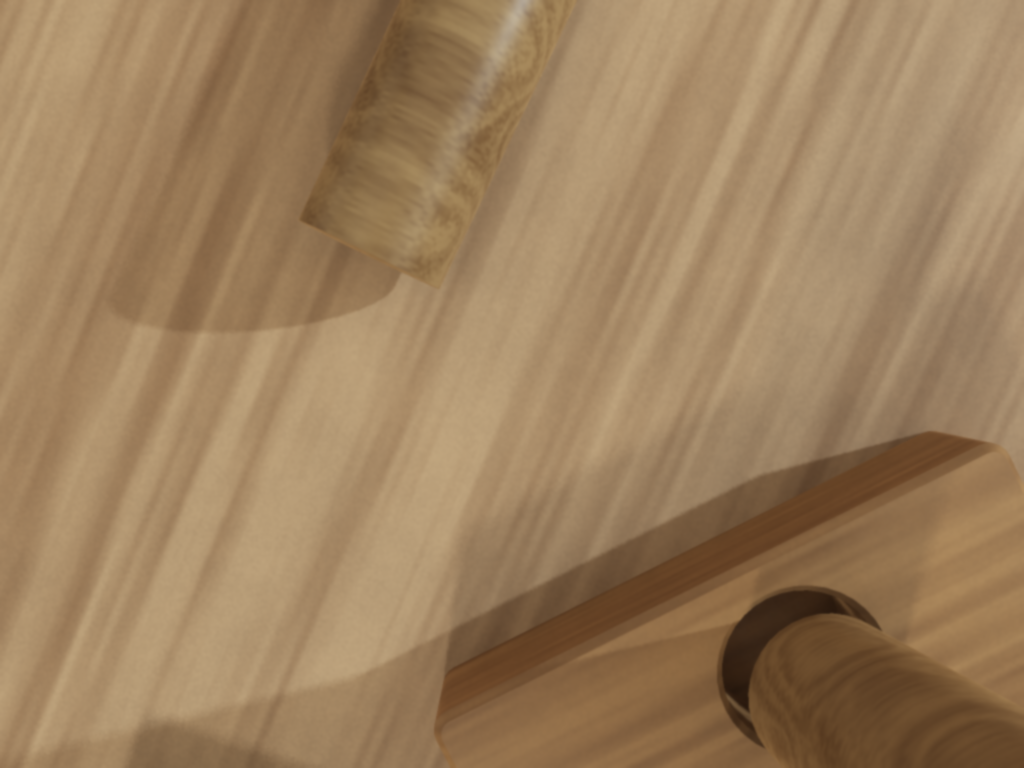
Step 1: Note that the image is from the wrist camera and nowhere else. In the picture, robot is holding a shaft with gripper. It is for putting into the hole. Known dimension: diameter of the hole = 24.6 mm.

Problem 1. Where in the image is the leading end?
(829, 696)
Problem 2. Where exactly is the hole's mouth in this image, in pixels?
(804, 671)
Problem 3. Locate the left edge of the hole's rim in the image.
(723, 671)
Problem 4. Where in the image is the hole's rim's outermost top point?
(805, 592)
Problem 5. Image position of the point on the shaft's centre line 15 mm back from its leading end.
(880, 737)
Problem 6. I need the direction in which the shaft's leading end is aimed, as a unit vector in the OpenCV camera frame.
[-0.05, 0.03, 1.00]
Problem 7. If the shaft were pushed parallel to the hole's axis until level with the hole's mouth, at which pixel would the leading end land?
(815, 680)
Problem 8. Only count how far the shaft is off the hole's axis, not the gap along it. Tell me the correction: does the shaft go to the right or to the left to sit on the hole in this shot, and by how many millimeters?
To the left, 1.7 millimeters
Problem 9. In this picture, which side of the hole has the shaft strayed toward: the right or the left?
It has strayed toward the right.
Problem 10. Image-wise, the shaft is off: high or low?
Low
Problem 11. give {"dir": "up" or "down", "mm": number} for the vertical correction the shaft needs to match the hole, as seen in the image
{"dir": "up", "mm": 1.4}
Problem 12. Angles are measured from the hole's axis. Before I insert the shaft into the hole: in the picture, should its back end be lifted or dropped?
Dropped
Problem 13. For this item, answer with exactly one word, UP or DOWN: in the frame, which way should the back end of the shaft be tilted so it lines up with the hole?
DOWN
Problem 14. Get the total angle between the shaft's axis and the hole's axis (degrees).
5°
